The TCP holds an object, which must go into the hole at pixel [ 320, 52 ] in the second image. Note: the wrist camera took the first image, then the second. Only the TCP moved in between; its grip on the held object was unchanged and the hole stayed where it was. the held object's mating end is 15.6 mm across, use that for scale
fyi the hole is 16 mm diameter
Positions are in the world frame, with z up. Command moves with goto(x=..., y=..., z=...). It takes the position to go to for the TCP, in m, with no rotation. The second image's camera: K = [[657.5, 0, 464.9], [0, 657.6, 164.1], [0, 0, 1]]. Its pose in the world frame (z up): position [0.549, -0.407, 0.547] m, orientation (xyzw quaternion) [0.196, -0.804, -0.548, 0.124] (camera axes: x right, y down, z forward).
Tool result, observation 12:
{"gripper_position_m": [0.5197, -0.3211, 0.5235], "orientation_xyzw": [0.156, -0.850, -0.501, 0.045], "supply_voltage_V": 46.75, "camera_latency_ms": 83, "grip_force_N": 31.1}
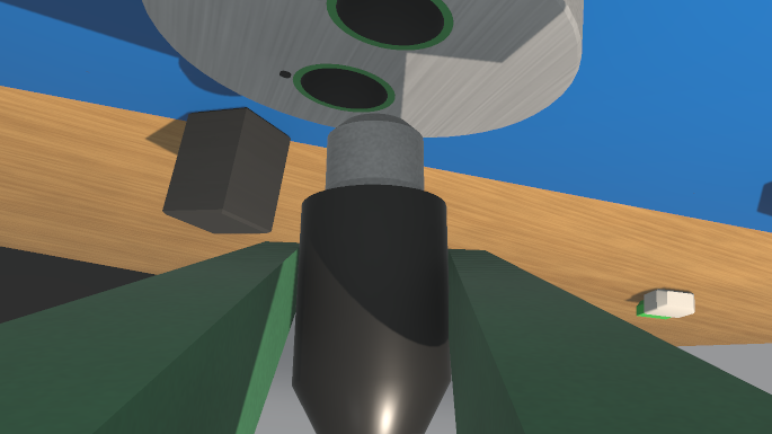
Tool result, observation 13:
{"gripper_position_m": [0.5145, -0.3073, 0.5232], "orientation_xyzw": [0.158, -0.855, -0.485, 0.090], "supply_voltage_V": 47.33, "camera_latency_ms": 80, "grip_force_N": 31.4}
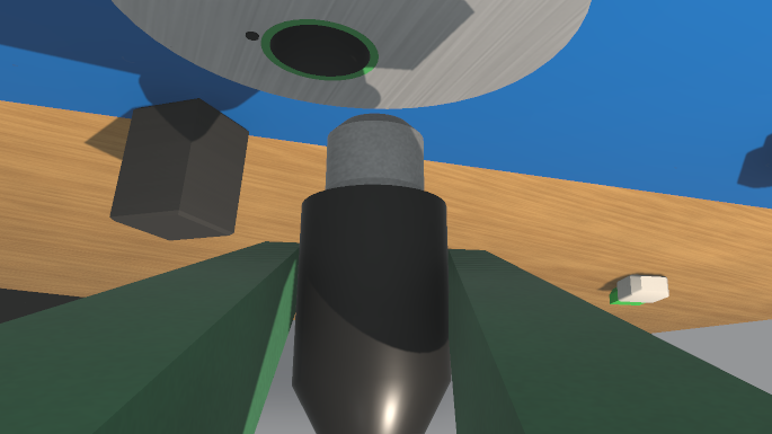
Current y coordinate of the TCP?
-0.3073 m

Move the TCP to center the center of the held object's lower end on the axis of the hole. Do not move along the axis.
goto(x=0.5253, y=-0.3091, z=0.5232)
